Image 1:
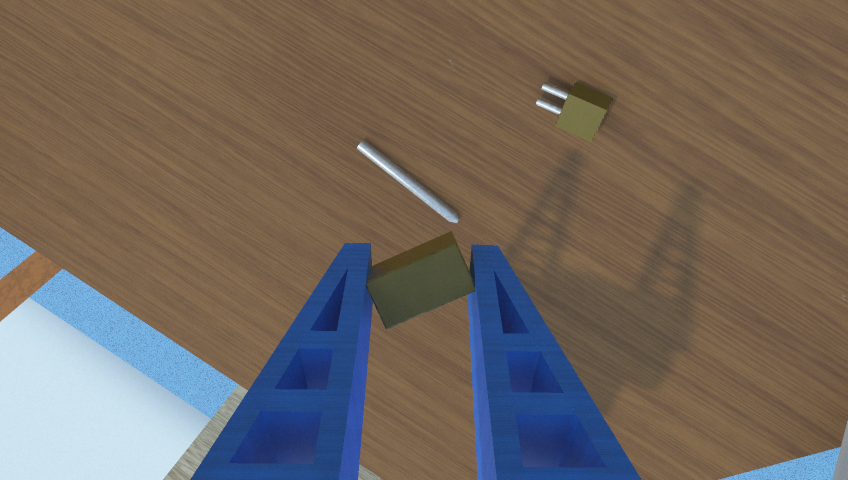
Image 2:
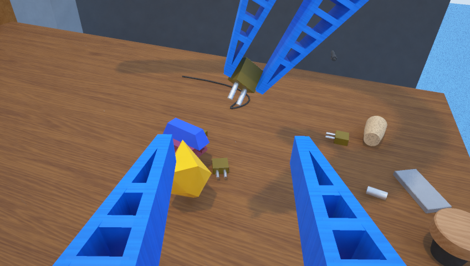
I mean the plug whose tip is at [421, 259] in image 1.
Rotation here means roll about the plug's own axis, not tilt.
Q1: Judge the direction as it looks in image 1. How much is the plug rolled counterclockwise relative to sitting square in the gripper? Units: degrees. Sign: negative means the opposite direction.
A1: 25
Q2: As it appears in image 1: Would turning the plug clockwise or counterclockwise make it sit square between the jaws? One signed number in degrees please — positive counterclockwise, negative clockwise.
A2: -25
